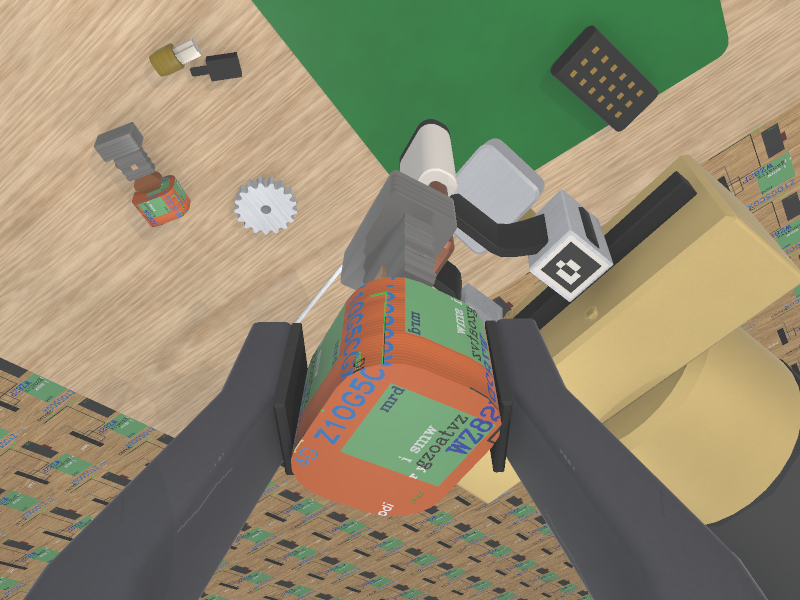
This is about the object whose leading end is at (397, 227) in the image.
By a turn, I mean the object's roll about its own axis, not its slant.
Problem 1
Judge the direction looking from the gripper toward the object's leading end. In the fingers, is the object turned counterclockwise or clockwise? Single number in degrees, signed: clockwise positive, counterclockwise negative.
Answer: 30
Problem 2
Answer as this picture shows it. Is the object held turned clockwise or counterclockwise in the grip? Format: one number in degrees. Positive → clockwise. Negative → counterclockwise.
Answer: 30
